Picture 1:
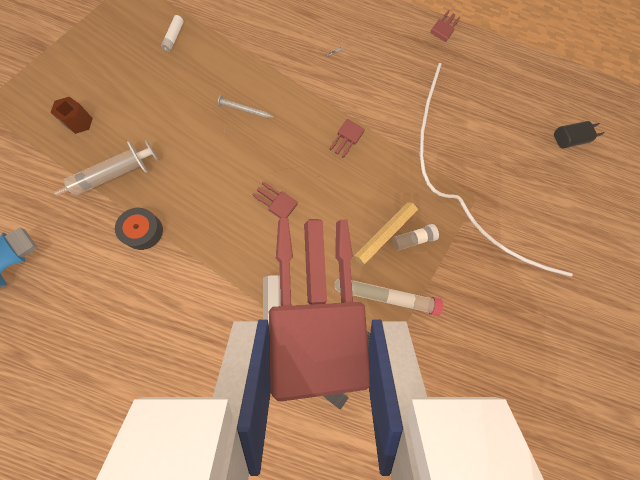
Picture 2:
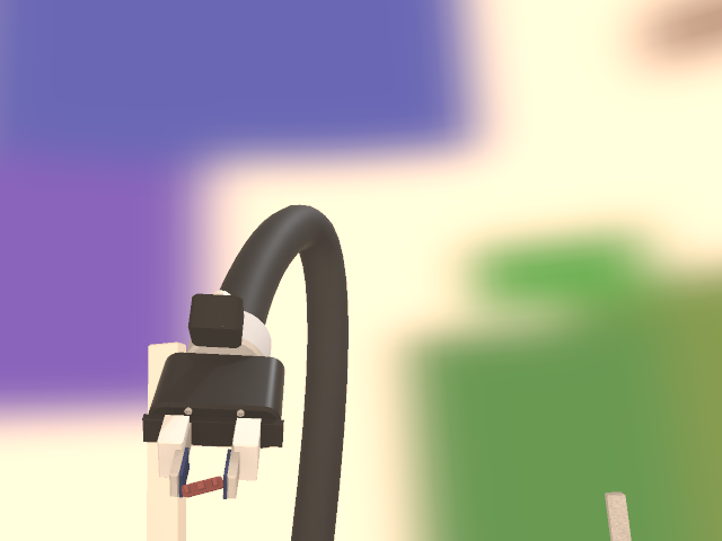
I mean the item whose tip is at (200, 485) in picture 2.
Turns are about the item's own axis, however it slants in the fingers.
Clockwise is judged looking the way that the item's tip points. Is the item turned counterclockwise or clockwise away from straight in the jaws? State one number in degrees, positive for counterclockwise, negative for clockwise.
-16
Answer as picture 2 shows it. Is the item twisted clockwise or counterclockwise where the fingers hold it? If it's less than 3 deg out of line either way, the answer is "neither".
Counterclockwise
